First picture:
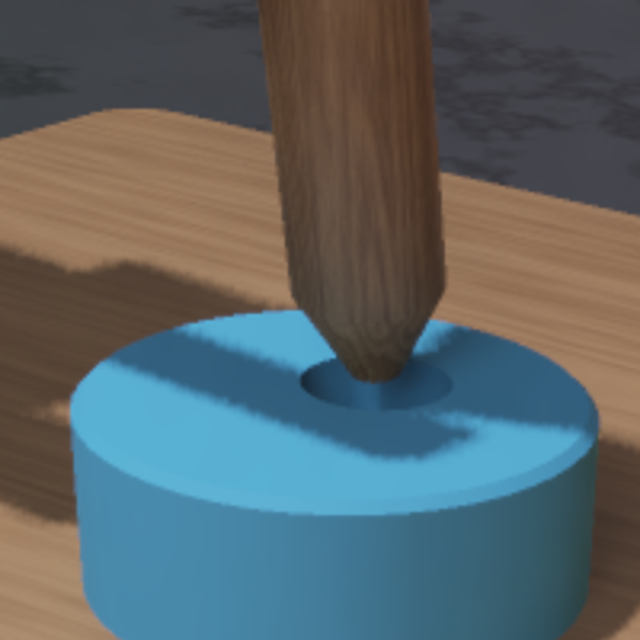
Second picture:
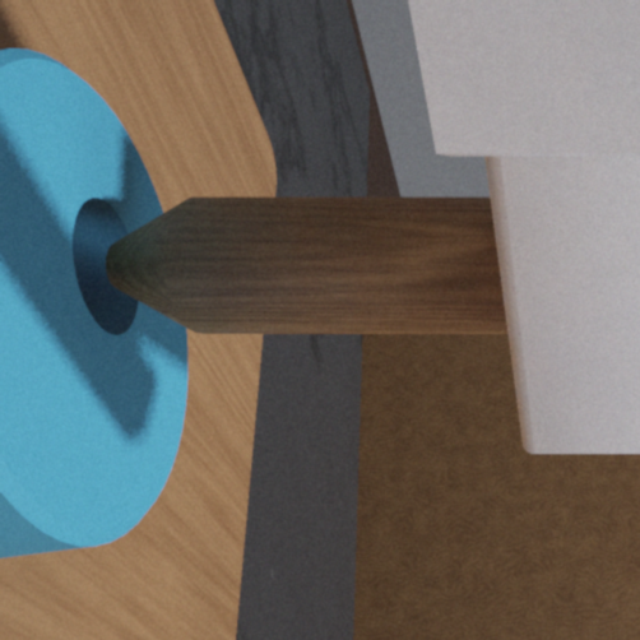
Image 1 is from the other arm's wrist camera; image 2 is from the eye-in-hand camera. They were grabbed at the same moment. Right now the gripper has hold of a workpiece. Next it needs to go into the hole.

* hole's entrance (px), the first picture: [376, 381]
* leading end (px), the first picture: [376, 371]
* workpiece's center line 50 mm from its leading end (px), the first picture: [347, 39]
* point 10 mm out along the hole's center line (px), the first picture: [377, 318]
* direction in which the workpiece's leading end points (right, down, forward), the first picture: [0.01, 0.78, 0.62]
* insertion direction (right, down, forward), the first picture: [-0.07, 0.85, 0.52]
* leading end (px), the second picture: [118, 265]
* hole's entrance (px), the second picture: [108, 266]
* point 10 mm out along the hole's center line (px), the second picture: [169, 260]
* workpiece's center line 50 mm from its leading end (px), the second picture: [416, 265]
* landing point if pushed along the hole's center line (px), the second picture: [108, 266]
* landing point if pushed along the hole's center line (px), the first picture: [376, 381]
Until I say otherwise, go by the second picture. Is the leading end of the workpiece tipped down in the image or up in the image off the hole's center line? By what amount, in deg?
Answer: up, 6 deg
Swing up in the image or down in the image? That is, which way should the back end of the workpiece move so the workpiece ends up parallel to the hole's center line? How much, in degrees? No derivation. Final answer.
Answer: up, 6 deg
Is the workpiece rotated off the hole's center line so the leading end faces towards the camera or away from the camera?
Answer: away
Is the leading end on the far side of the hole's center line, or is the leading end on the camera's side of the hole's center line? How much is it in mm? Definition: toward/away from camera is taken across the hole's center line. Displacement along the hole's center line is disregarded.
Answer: 0.0 mm
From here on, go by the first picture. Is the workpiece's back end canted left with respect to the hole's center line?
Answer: yes
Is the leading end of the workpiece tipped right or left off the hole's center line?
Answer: right
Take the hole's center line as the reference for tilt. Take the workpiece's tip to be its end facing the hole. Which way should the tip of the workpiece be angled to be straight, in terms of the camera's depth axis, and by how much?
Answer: Toward the camera, 7°
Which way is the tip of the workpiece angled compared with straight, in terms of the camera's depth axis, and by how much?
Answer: Away from the camera, 7°
